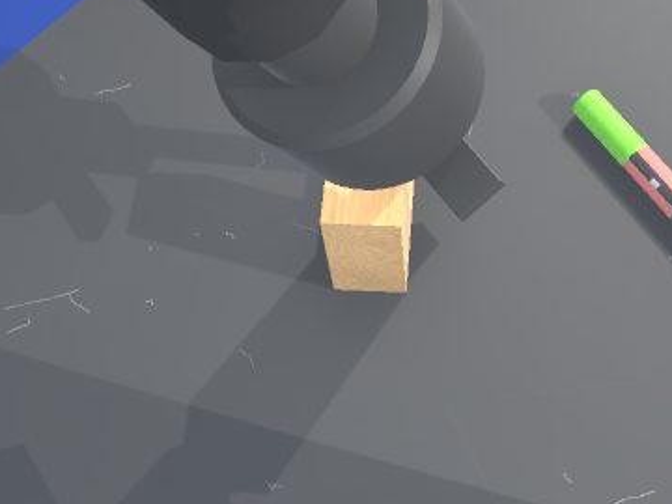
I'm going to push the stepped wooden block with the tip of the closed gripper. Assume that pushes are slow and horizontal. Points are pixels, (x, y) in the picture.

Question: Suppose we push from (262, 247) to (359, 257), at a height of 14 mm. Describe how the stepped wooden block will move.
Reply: It slides, and turns counterclockwise by about 25° (seen from above).
